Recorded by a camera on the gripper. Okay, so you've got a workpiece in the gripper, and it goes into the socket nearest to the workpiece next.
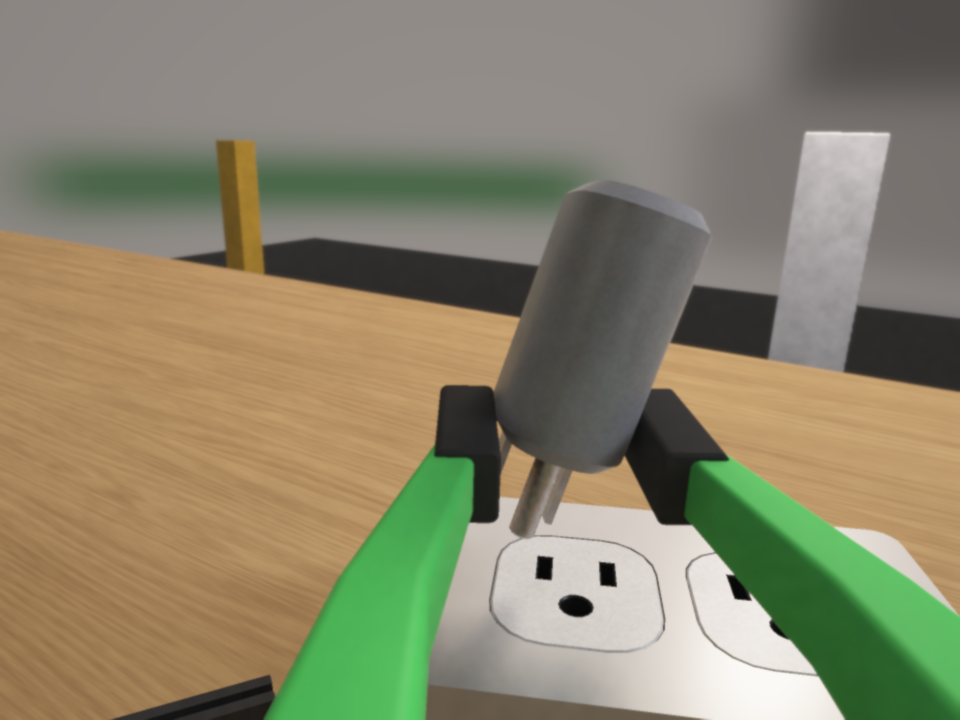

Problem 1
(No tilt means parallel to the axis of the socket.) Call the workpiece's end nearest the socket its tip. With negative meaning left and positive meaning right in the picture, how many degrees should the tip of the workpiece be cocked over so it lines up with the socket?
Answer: 17°
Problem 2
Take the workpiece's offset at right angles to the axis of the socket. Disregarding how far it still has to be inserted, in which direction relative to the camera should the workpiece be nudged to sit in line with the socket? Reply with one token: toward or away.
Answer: away
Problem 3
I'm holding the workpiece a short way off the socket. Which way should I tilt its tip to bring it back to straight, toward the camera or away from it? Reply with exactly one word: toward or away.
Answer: away
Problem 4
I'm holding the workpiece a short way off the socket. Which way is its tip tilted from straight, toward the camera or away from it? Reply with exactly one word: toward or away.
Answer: toward
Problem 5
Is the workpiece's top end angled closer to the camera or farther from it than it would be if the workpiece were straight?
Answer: It's angled farther from the camera.
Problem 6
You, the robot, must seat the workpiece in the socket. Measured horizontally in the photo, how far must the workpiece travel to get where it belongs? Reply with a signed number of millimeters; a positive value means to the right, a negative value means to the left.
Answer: +12.0 mm
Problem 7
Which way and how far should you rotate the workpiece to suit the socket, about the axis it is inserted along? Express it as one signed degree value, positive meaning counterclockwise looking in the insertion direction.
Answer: -9°
